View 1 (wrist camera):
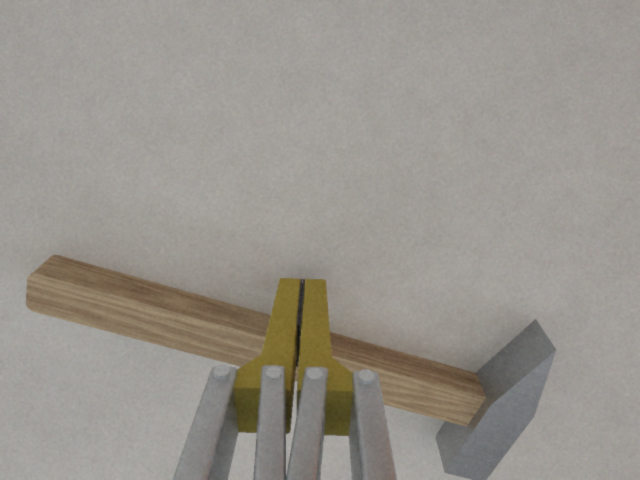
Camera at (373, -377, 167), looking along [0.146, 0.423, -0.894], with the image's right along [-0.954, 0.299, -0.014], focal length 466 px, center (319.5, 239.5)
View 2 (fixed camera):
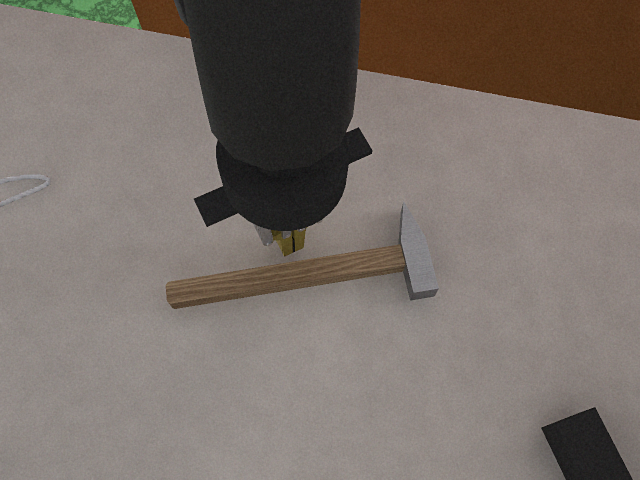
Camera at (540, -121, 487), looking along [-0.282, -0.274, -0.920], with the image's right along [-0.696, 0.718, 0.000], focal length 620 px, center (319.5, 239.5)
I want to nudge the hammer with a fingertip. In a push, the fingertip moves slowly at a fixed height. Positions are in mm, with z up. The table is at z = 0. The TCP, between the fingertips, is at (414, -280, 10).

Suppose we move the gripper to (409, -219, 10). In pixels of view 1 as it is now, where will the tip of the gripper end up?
(354, 403)

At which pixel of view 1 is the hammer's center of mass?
(461, 404)

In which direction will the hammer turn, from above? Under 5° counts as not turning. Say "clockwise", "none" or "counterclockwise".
counterclockwise

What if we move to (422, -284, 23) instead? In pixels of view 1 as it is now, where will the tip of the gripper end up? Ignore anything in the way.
(276, 313)
